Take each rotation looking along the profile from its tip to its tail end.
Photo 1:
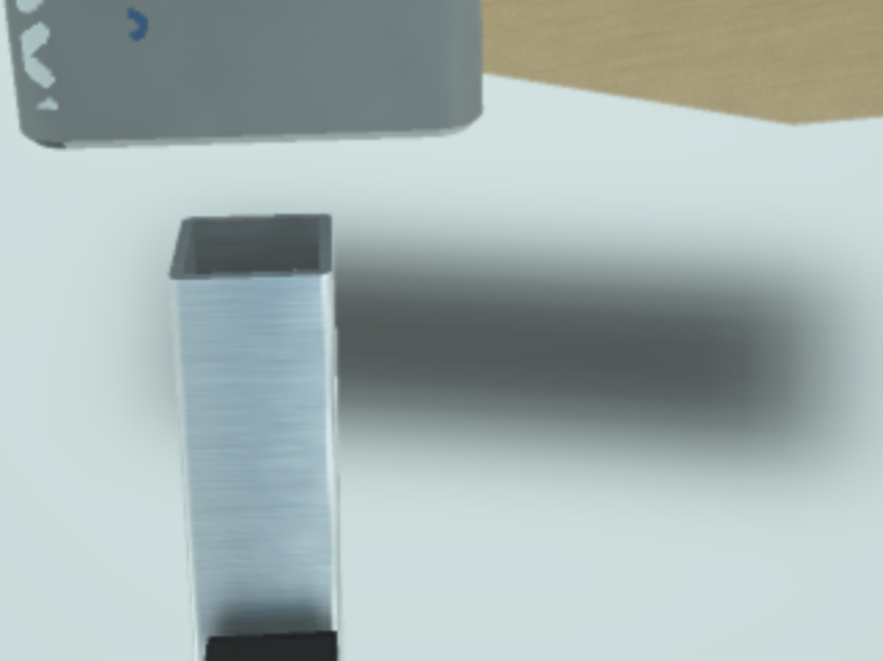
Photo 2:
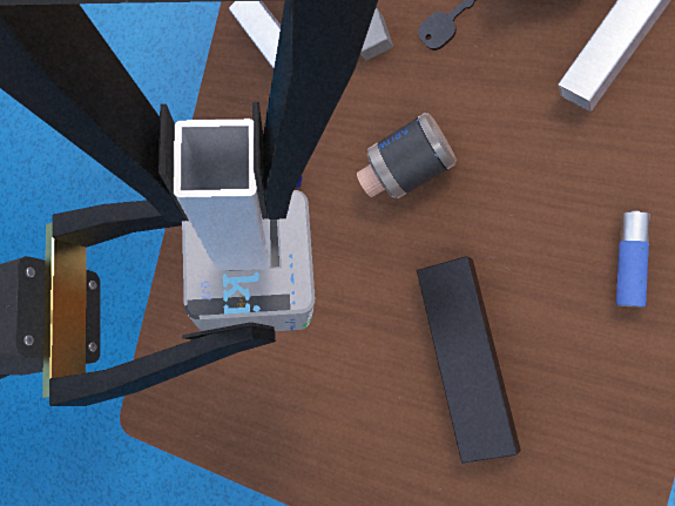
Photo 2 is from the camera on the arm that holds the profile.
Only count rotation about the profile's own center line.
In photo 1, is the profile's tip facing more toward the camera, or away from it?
toward

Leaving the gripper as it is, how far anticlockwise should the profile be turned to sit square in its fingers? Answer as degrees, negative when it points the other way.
0

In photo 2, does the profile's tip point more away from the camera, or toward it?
away
